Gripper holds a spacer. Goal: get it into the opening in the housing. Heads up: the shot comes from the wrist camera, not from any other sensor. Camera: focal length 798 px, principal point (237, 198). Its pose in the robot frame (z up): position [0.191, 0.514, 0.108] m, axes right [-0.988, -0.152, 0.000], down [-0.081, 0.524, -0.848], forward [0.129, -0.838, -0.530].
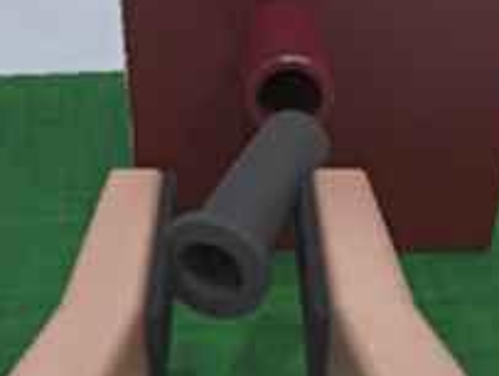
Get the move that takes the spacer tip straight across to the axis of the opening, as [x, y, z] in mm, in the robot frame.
[0.0, 0.0, 0.0]

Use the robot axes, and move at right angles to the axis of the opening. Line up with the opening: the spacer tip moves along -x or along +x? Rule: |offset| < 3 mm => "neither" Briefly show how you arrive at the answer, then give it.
Move right ≈ 0.0 mm, along [-0.98, -0.15, 0.15]
Move farther from the camera ≈ 0.0 mm, along [-0.15, -0.02, -0.99]
x: 0.0 × -0.98 + 0.0 × -0.15 = 0.0 mm
So: neither

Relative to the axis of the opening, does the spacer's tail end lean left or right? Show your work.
Leading end at (294, 142)
30 mm back along its center line: (219, 257)
If it were straight, that would be at (310, 264)
The difference has a component of 89.6 px left
At about 8.54 px/mm, that's 89.6 / 8.54 = 10.5 mm
Its tail end leans asin(10.5 / 30) = 20° that way, so its leading end points right
So: Left

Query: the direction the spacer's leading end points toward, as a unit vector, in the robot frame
[-0.20, -0.98, 0.01]

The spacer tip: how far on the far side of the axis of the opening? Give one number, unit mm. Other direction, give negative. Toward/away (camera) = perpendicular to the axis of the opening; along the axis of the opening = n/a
0.0

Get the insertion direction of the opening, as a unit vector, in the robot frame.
[0.15, -0.99, 0.00]
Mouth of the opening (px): (289, 99)
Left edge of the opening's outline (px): (256, 104)
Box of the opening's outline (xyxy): [255, 68, 322, 129]
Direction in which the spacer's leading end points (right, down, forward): [0.35, -0.51, 0.79]
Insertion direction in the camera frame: [0.00, -0.53, 0.85]
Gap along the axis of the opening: 14.9 mm
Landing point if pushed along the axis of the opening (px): (289, 99)
